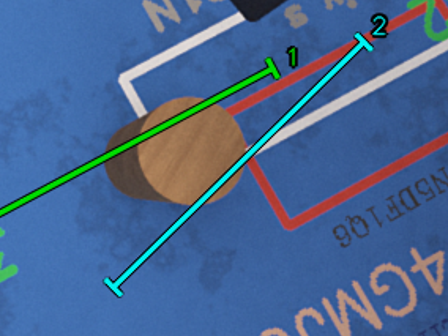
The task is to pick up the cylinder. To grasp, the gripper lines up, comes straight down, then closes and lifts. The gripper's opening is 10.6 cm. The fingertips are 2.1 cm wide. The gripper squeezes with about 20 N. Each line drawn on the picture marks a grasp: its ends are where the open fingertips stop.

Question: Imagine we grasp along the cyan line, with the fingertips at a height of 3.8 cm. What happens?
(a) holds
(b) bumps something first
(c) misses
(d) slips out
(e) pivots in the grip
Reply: d
